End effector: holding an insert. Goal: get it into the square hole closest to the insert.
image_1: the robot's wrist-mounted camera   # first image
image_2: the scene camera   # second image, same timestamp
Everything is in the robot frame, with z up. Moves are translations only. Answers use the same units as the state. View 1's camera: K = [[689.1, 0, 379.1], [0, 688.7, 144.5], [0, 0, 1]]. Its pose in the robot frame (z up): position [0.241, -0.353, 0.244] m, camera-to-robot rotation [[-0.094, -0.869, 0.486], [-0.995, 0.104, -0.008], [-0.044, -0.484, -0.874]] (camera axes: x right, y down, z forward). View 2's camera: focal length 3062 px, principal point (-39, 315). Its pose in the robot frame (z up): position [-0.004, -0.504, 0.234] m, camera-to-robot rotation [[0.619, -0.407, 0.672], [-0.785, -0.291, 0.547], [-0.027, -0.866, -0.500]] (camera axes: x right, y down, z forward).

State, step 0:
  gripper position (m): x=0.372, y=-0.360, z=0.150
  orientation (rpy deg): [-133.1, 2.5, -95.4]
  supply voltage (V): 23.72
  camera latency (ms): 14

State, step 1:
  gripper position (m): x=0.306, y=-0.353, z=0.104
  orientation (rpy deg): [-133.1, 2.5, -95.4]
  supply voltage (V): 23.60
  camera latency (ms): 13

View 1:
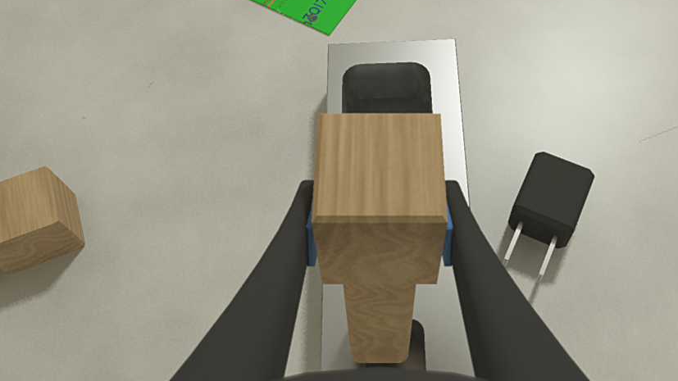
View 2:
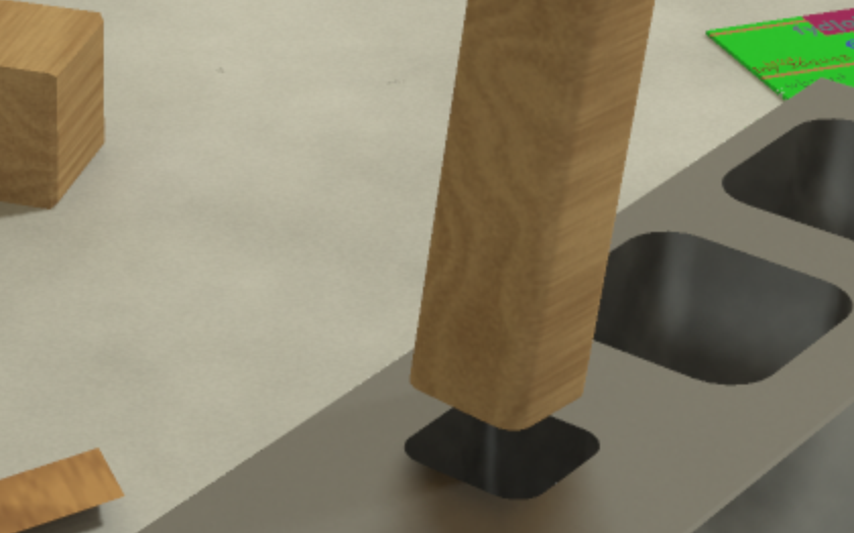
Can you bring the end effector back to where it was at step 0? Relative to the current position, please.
x=0.066, y=-0.007, z=0.046
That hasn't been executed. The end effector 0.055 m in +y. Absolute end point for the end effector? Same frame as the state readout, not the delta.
x=0.306, y=-0.298, z=0.104
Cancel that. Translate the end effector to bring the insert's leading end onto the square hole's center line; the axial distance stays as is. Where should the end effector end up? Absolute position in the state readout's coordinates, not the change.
x=0.302, y=-0.357, z=0.104
